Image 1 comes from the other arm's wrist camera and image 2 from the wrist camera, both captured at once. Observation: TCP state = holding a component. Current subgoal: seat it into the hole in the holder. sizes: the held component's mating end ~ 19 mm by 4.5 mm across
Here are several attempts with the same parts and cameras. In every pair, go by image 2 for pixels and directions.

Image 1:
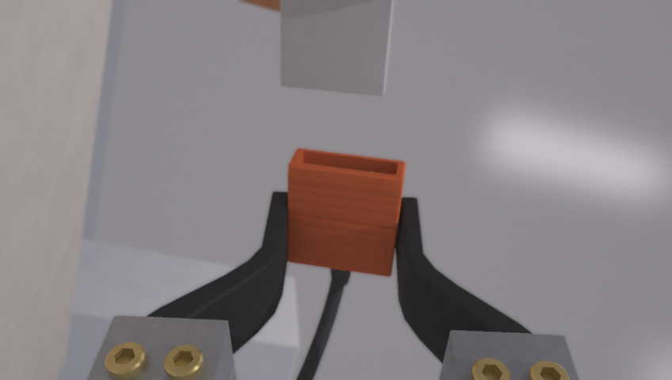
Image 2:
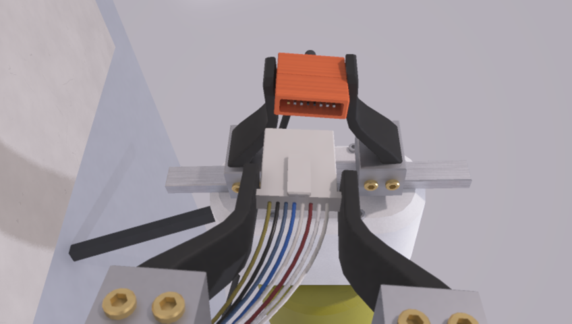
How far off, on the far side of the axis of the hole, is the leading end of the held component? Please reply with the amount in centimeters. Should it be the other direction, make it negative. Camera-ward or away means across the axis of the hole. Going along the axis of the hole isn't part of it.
-0.18

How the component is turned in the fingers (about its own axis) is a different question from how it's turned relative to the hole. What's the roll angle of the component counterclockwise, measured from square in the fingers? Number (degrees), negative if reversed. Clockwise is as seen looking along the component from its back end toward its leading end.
0

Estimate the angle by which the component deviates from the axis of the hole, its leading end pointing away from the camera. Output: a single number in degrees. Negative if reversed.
0
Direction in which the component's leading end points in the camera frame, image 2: [0.01, -0.70, 0.72]
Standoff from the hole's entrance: 1.46 cm

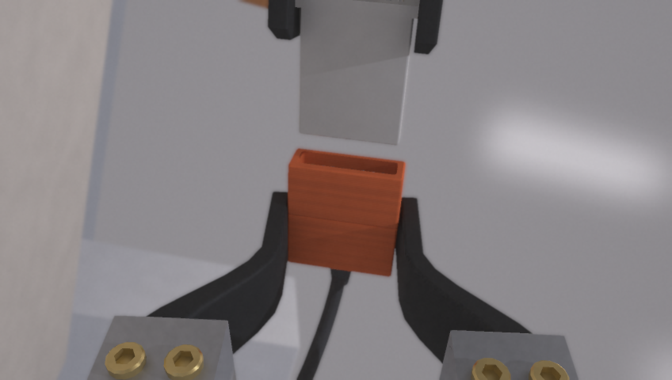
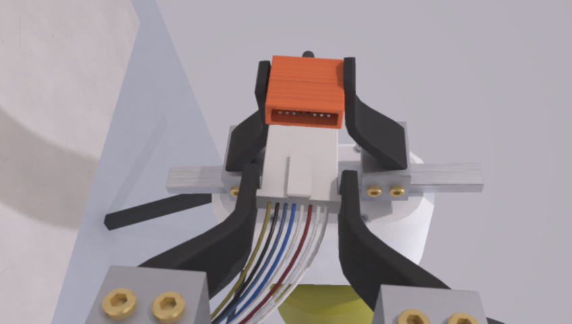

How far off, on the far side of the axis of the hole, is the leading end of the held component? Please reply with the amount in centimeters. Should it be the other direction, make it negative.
0.00

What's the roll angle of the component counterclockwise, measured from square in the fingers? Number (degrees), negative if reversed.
0

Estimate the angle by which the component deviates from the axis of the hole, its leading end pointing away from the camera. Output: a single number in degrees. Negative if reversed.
0
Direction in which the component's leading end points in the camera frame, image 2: [0.06, -0.74, 0.67]
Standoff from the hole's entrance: 0.60 cm

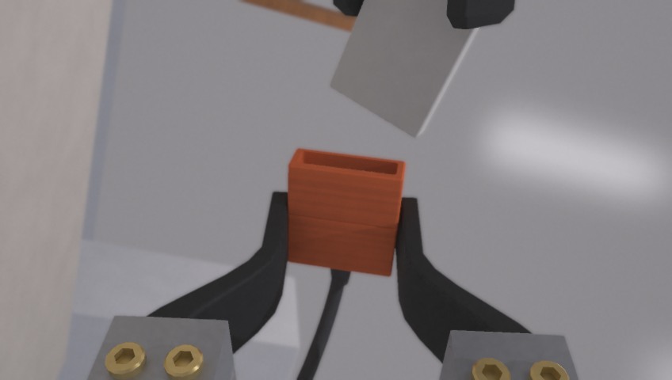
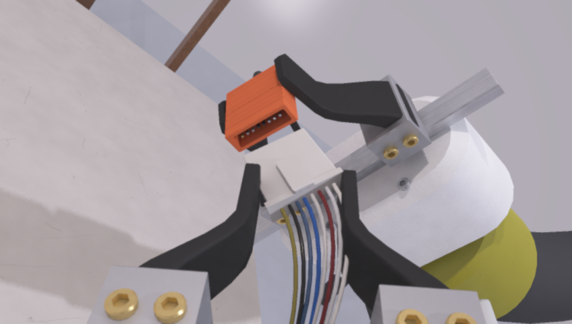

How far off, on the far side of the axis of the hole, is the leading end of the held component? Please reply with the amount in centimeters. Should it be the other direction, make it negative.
-0.24

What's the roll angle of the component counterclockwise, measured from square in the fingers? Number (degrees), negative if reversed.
+20

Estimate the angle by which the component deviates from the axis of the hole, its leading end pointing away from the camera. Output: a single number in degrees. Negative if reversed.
+10
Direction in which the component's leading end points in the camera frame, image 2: [-0.34, -0.49, 0.80]
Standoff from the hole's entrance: 1.17 cm

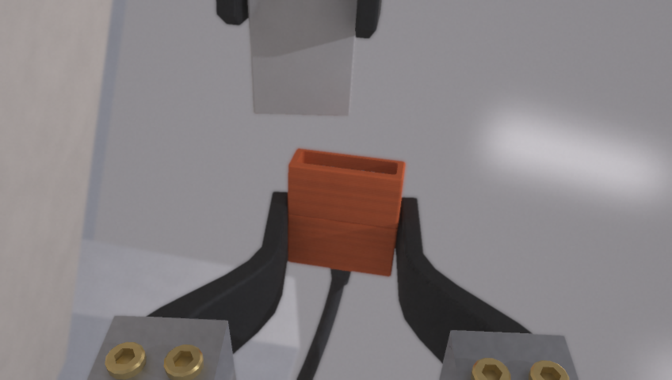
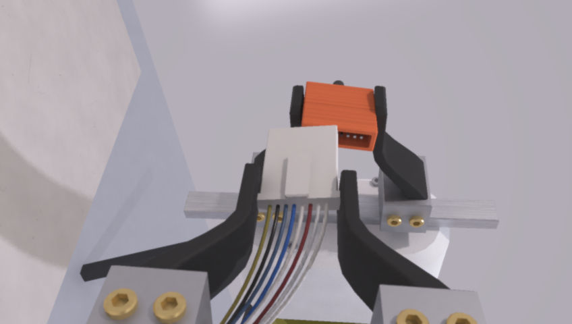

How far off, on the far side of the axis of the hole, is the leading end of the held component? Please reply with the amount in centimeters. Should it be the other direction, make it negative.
-0.71

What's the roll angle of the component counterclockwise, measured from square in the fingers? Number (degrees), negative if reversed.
+9

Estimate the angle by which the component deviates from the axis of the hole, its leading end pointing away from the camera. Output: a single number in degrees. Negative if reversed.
-7
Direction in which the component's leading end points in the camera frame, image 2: [0.06, -0.74, 0.67]
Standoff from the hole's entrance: 0.73 cm

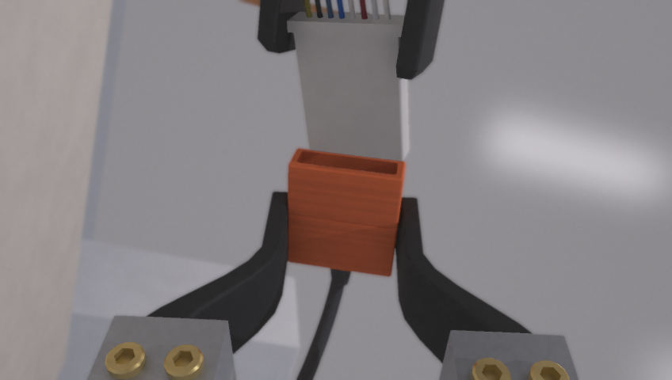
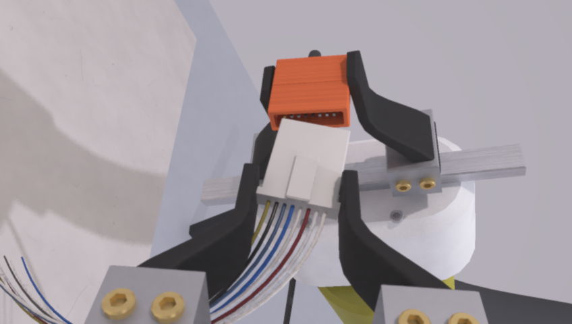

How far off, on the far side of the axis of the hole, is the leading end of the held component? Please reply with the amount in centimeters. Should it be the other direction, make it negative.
+0.02

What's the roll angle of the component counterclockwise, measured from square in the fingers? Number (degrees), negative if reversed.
-1

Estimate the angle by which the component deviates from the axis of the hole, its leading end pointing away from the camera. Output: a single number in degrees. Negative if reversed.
-5
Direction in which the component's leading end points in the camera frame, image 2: [0.21, -0.79, 0.58]
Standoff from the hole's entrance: 0.32 cm

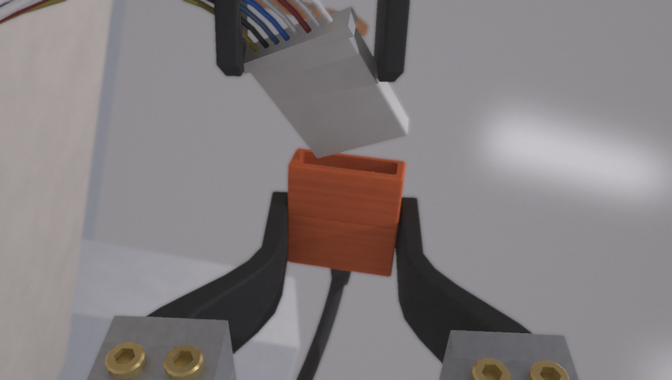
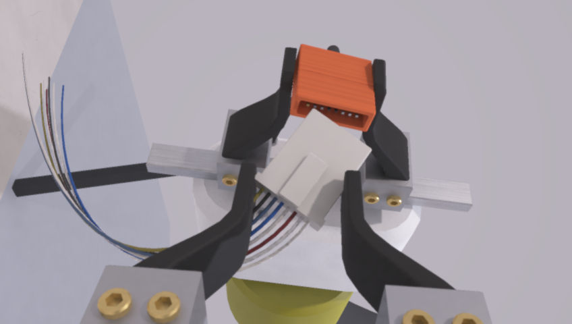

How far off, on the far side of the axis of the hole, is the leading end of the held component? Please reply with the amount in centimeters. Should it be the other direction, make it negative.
+0.11

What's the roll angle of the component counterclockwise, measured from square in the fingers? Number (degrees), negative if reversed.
-9

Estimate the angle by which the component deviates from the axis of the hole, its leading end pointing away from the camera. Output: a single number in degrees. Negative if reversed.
-14
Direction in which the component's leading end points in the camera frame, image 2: [0.57, -0.74, 0.36]
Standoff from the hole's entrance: 0.55 cm
